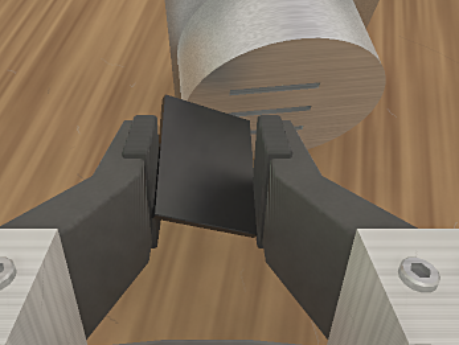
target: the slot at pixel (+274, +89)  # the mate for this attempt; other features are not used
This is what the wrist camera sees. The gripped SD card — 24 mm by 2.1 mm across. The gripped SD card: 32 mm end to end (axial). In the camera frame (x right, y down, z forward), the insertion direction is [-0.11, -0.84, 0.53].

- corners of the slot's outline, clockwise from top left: x=229, y=90, x=320, y=82, x=318, y=87, x=229, y=95
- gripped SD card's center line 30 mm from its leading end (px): x=207, y=218
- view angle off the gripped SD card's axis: 50°
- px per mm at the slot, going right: 3.8
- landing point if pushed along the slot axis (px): x=205, y=95
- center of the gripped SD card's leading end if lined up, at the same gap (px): x=278, y=102
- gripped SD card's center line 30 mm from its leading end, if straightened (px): x=222, y=221
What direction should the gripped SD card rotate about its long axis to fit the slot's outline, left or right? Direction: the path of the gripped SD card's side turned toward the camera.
left
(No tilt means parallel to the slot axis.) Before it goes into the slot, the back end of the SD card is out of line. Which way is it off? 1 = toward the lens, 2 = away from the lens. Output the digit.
1
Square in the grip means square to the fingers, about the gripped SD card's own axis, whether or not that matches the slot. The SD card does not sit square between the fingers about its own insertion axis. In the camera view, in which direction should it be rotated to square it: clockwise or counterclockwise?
Counterclockwise
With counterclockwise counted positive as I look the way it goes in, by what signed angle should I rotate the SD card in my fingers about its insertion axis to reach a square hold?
26°
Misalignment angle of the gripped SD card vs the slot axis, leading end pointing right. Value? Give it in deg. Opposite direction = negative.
+5
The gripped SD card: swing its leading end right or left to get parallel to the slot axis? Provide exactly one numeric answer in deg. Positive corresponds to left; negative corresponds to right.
+5
